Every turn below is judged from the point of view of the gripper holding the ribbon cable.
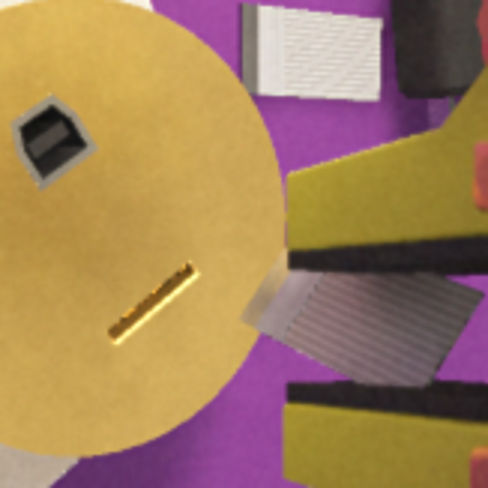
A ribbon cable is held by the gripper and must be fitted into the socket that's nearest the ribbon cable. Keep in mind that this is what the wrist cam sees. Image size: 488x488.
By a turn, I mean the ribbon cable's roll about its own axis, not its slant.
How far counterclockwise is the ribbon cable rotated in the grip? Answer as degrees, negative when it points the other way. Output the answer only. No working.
-28

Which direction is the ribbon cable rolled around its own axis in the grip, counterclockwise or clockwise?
Clockwise
